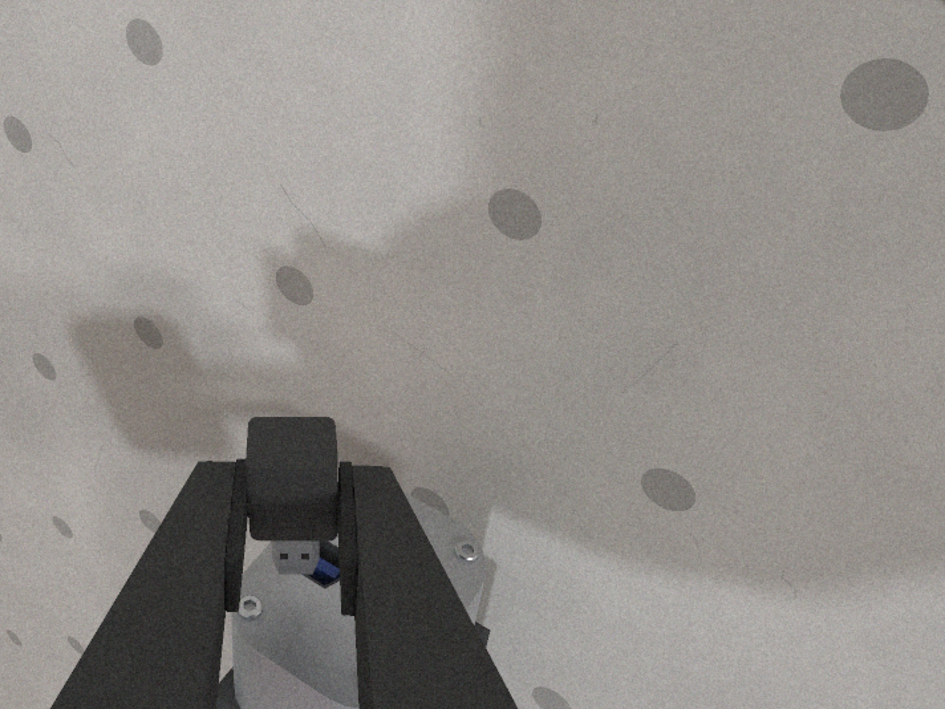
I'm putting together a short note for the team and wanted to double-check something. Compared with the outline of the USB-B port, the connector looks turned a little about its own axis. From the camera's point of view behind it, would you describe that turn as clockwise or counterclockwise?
Counterclockwise

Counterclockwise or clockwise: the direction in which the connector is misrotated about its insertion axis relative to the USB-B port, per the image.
counterclockwise

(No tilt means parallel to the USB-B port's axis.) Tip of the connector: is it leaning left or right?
Right.

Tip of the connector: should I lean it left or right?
Left.

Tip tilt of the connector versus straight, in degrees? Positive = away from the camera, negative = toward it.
+4°

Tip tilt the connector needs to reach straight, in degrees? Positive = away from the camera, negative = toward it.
-4°

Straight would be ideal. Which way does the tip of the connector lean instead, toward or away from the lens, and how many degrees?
Away from the lens, 4°

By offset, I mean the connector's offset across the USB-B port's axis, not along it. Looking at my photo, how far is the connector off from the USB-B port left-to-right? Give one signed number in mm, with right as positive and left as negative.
-4.9 mm

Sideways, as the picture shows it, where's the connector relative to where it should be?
Too far left

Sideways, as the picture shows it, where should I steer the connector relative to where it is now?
Further right

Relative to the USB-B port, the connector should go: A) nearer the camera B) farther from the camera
B

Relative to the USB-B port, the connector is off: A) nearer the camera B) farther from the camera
A
